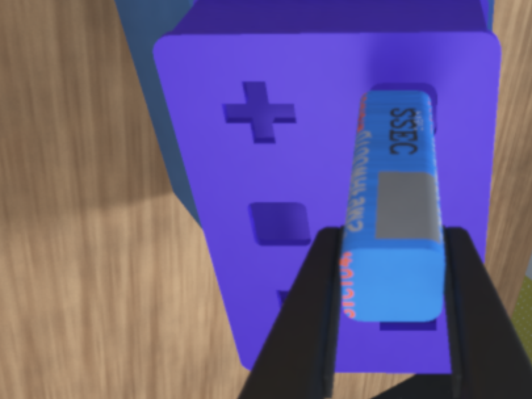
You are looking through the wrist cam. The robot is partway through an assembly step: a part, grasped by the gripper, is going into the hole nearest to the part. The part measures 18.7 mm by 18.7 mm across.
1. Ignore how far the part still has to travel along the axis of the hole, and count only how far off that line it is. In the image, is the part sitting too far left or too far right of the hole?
Left
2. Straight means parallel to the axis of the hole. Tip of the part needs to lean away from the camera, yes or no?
No
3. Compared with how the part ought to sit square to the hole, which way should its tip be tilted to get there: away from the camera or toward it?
Toward it
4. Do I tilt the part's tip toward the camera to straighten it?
Yes.
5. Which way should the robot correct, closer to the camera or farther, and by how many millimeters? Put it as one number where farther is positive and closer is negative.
+4.2 mm
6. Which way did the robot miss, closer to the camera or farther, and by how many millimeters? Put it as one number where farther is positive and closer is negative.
-4.2 mm
